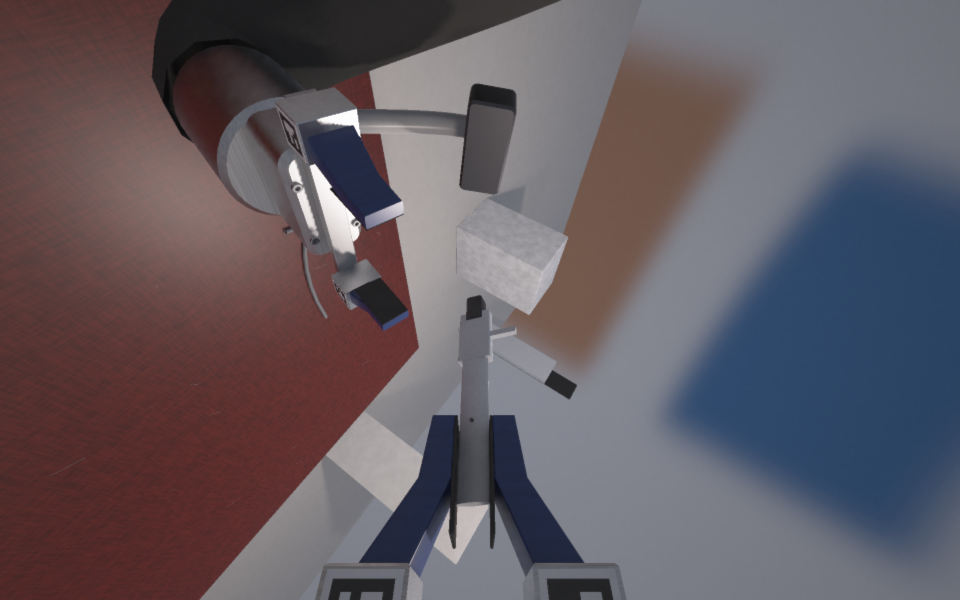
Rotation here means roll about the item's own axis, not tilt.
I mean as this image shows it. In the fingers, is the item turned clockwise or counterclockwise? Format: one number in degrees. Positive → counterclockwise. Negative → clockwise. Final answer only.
20.1
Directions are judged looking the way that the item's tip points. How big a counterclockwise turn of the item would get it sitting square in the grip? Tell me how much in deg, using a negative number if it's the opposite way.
-20.1
